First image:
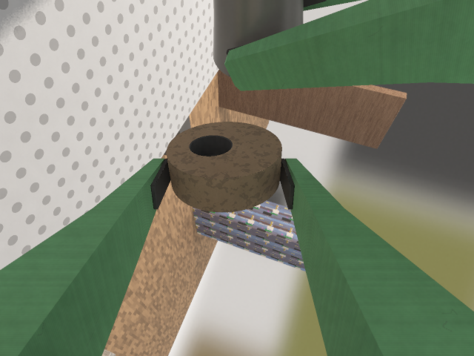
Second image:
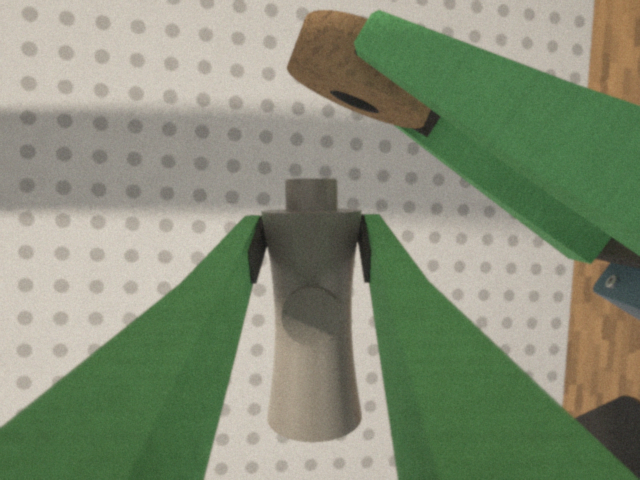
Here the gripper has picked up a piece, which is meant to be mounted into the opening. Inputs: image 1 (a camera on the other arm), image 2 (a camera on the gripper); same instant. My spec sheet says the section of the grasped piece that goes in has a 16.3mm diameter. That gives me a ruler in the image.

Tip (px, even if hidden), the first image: x=258, y=74
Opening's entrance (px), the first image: x=210, y=145
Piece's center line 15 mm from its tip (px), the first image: x=258, y=37
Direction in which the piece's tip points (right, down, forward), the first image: [0.07, 0.53, 0.84]
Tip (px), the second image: x=311, y=179
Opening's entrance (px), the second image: x=354, y=102
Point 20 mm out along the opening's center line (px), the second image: x=332, y=156
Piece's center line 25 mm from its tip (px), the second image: x=312, y=258
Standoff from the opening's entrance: 29.7 mm
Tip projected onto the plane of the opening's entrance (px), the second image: x=348, y=86
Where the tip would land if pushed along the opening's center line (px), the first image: x=257, y=145

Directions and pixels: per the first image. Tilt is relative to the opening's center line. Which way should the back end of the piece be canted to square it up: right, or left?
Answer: It should be canted right.

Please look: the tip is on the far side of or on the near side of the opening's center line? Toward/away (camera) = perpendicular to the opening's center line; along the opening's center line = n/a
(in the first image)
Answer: Near side

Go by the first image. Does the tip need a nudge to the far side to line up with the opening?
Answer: Yes

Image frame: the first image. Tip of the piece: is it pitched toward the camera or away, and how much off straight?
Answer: Away, 23°

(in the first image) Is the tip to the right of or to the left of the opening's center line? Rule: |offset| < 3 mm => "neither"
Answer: Right

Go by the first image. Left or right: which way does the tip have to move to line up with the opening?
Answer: Left

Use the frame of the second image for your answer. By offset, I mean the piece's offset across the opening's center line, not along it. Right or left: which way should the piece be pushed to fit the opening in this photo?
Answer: It should be pushed to the right.

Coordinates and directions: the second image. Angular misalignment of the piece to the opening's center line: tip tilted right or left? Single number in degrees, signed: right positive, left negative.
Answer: -23

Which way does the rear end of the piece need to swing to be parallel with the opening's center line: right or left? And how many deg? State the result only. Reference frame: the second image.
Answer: 23° left

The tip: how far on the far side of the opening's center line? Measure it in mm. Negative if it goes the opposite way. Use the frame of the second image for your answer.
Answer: -19.3

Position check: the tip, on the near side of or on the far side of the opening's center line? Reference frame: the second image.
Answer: Near side
